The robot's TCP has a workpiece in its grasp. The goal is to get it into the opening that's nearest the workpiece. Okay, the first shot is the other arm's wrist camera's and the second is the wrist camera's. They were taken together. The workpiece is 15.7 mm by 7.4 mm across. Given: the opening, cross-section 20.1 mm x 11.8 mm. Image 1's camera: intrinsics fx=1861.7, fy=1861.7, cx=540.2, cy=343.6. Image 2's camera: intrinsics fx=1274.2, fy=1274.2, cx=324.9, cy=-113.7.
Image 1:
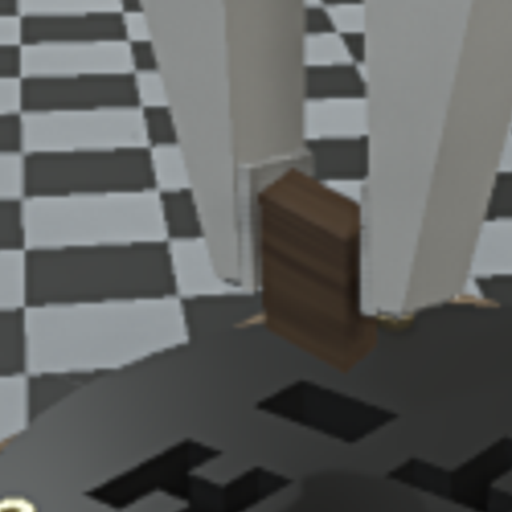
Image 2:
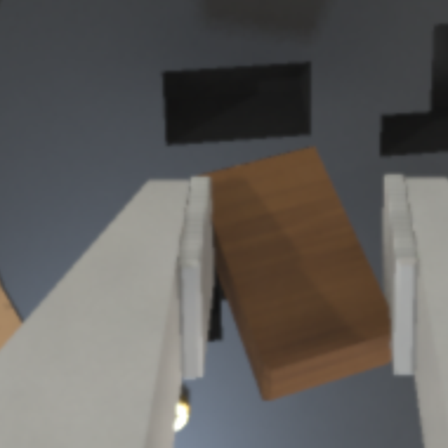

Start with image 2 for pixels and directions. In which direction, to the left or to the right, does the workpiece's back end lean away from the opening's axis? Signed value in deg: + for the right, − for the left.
+12

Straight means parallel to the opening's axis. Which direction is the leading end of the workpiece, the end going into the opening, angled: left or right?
left

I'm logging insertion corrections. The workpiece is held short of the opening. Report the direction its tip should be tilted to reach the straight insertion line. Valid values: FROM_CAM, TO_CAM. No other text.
FROM_CAM

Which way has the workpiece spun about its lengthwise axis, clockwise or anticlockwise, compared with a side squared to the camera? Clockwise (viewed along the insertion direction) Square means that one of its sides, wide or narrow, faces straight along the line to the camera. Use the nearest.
clockwise

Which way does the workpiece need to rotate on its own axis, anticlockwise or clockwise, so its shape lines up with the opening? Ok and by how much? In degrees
1° clockwise

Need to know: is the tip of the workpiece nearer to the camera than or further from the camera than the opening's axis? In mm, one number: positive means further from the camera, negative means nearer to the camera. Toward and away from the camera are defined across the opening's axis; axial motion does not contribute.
+2.5

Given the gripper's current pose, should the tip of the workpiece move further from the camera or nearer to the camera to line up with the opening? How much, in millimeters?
2.5 mm nearer
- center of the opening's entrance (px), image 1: (326, 410)
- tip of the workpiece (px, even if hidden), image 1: (319, 340)
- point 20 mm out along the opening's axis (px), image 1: (324, 293)
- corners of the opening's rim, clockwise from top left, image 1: (252, 406), (301, 379), (400, 415), (352, 444)
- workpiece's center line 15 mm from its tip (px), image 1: (319, 268)
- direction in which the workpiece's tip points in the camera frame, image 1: [-0.08, 0.70, 0.71]
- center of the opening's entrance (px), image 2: (237, 104)
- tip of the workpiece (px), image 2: (254, 176)
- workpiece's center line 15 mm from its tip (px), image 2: (292, 271)
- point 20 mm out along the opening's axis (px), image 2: (249, 192)
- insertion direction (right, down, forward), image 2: [-0.13, -0.39, 0.91]
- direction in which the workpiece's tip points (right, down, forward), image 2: [-0.35, -0.59, 0.73]
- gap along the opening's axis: 13.4 mm
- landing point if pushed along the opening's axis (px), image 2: (246, 118)
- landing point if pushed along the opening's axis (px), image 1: (321, 418)
